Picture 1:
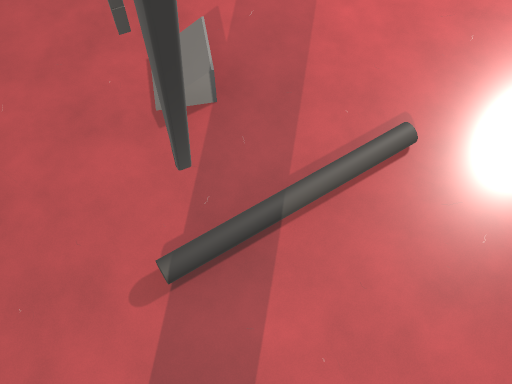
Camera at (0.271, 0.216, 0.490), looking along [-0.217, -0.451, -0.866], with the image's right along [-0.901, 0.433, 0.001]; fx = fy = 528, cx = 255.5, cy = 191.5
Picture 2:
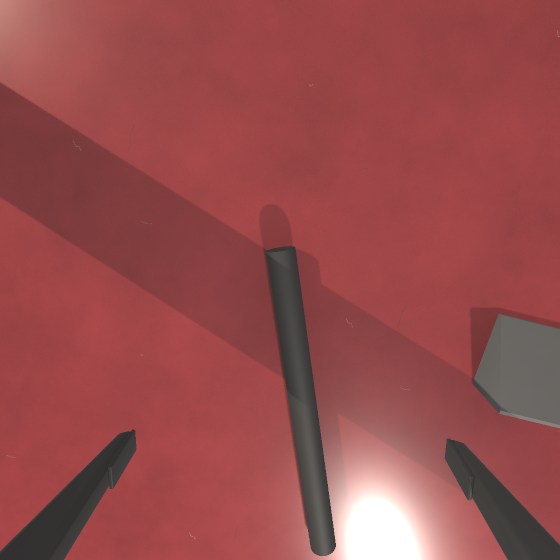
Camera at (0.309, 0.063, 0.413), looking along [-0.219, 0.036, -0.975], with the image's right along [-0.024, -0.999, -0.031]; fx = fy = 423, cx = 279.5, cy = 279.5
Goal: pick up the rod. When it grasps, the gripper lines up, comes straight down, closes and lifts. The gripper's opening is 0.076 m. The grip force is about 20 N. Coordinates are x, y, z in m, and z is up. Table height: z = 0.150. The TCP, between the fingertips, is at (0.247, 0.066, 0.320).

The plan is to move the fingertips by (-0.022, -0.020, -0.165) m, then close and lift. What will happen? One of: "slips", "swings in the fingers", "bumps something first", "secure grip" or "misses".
secure grip
